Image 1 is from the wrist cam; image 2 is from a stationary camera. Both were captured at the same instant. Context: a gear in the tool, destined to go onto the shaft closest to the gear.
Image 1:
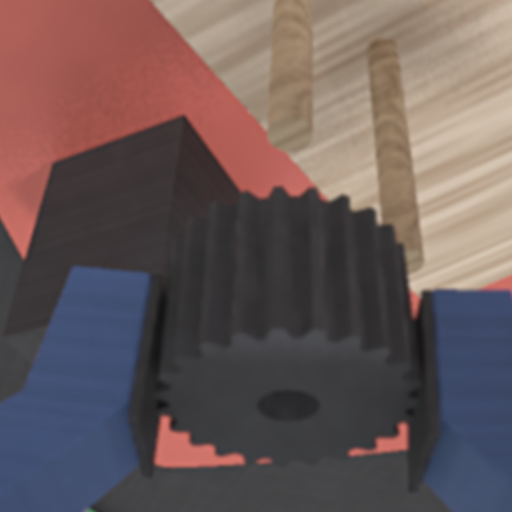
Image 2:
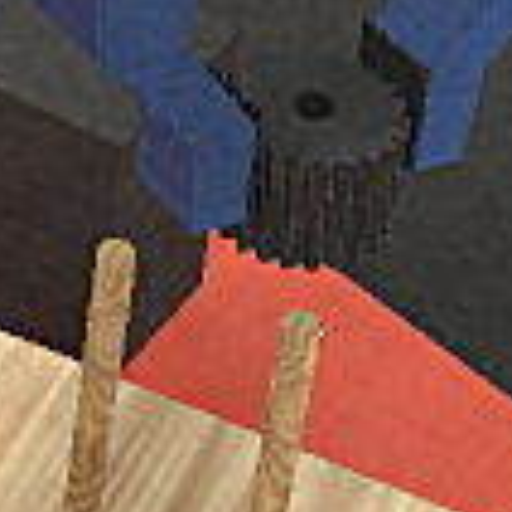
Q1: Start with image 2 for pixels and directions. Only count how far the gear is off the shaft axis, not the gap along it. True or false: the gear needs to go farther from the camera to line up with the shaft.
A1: False
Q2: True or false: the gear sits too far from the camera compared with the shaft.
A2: True
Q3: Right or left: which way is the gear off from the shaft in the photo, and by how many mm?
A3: Left, 3.5 mm
